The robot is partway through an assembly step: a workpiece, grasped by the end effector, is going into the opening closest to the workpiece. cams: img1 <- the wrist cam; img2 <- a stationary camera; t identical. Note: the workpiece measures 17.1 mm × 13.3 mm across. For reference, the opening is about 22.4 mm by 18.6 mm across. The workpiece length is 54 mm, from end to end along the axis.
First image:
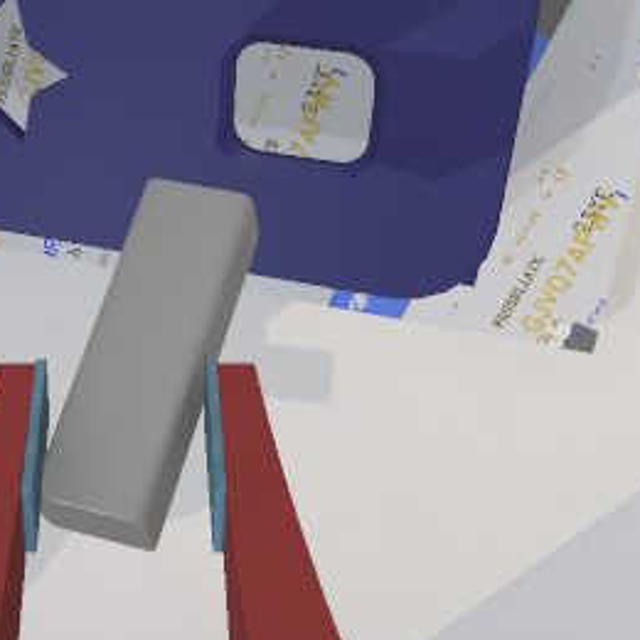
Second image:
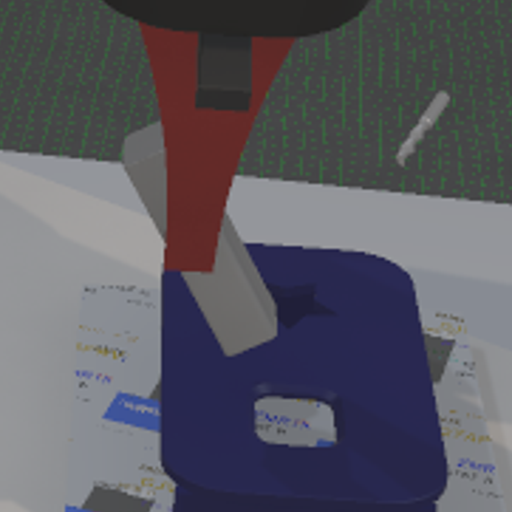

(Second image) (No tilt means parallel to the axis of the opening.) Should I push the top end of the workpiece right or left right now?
Right

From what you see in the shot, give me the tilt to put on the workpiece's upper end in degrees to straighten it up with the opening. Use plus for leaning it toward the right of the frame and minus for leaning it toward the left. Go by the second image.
31°

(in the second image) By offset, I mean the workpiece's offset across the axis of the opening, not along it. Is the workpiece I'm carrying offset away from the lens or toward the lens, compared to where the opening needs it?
It's offset away from the lens.

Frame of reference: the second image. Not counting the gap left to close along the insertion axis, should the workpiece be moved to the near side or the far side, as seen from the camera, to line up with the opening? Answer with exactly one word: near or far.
near

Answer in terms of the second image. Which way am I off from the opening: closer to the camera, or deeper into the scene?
Deeper into the scene.

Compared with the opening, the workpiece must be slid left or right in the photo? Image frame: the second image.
Right

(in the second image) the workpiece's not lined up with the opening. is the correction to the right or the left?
to the right

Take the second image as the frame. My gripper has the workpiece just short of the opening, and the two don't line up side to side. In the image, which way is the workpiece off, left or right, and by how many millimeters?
Left, 12.8 mm
